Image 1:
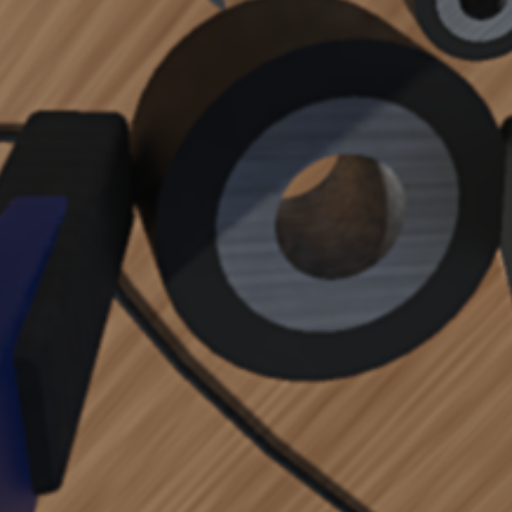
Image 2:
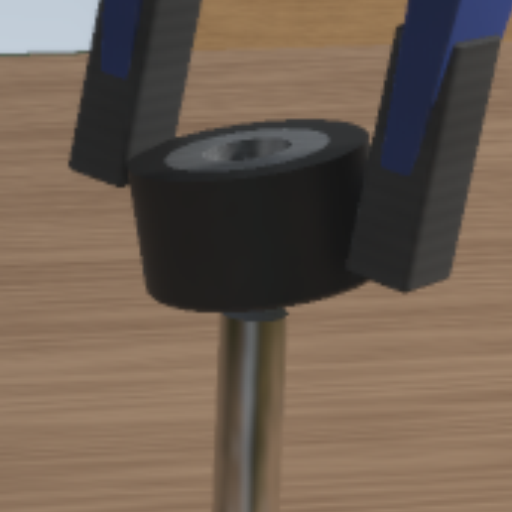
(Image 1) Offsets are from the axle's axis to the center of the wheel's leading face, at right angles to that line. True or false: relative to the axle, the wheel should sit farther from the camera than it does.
False

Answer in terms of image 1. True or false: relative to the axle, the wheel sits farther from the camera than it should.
True

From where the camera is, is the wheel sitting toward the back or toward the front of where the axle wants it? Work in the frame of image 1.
back

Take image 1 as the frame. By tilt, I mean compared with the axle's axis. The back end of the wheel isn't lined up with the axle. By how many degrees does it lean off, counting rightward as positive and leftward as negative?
+10°

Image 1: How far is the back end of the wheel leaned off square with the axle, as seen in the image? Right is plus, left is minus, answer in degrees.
10°

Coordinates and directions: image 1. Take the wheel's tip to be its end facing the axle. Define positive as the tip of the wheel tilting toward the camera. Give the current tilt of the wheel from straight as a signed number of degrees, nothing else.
-2

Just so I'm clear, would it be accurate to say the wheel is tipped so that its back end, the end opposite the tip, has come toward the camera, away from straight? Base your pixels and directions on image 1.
Yes

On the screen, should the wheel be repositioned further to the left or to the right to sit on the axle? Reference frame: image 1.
It should be repositioned further to the right.

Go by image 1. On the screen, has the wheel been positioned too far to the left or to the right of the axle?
It has been positioned too far to the left.
